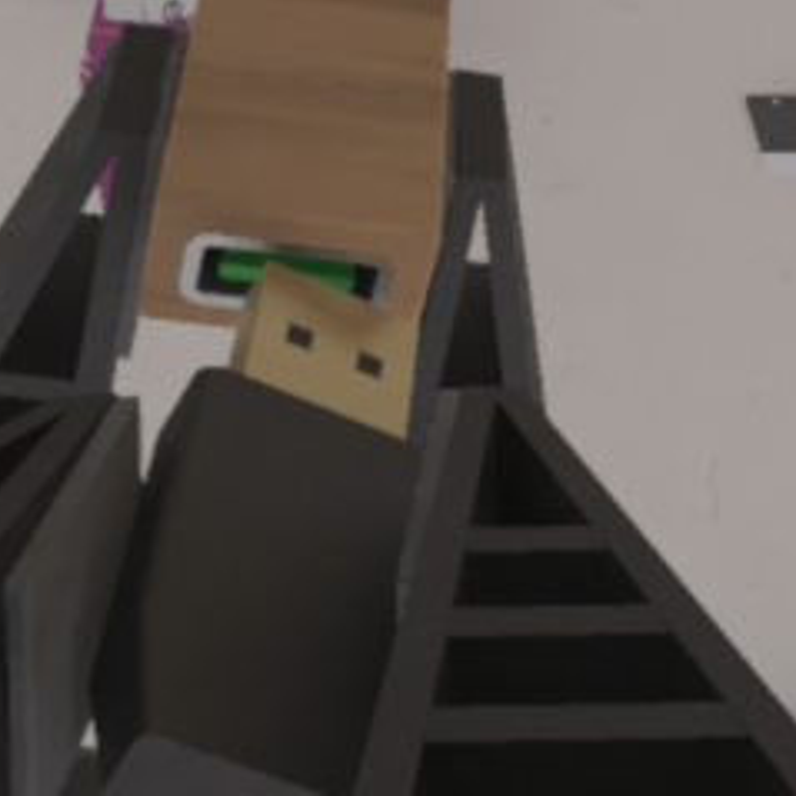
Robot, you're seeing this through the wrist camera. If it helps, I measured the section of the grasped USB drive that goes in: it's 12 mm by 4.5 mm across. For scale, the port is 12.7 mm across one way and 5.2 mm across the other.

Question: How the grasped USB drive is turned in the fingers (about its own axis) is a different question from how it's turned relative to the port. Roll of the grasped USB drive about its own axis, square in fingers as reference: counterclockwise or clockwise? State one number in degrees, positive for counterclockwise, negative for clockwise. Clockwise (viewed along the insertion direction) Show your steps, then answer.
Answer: Across its tip, its midline runs from [255, 279] to [406, 342]
Square in the fingers, that would run from [248, 313] to [415, 309]
So it's rolled about 30° clockwise
Answer: -30
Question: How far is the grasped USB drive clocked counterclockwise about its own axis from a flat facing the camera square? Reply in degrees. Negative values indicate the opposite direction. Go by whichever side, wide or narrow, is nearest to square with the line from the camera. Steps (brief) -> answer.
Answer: Across its tip, its midline runs from [255, 279] to [406, 342]
Square to the camera, that would run from [248, 298] to [414, 324]
So it's rolled about 18° clockwise
Answer: -18
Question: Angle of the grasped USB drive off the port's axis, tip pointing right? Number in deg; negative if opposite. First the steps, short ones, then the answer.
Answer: Tip at [331, 311]
30 mm back along its center line: [259, 703]
If it were straight, that would be at [288, 747]
The difference has a component of 34.3 px left
At about 17.67 px/mm, that's 34.3 / 17.67 = 1.9 mm
Its rear end leans asin(1.9 / 30) = 4° that way, so its tip points right
Answer: 4
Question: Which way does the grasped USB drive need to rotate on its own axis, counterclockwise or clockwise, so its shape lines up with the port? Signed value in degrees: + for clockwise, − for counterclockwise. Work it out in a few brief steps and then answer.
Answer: Across its tip, its midline runs from [255, 279] to [406, 342]
Matched to the port, that would run from [248, 296] to [414, 326]
So it's rolled about 15° clockwise
Answer: -15
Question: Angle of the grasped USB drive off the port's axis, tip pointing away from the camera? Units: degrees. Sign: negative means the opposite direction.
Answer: 7
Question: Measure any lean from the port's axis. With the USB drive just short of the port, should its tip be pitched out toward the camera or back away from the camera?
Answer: Out toward the camera
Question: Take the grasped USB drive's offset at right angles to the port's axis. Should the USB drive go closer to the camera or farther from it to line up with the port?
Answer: Closer
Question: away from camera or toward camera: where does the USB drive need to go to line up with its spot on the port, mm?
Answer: toward camera, 0.8 mm
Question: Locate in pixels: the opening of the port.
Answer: [287, 278]
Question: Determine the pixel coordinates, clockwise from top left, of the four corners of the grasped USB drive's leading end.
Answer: [268, 258], [420, 321], [393, 363], [242, 301]
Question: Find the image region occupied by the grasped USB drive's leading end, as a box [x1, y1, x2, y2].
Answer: [242, 258, 420, 363]
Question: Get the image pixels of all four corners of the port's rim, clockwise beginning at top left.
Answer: [203, 243], [381, 265], [368, 313], [194, 292]
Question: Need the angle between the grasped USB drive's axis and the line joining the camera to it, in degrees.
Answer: 44°
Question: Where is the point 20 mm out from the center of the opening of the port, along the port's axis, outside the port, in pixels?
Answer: [254, 541]
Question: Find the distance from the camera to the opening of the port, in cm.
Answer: 14.4 cm
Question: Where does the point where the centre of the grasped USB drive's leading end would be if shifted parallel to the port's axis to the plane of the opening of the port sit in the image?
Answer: [333, 289]
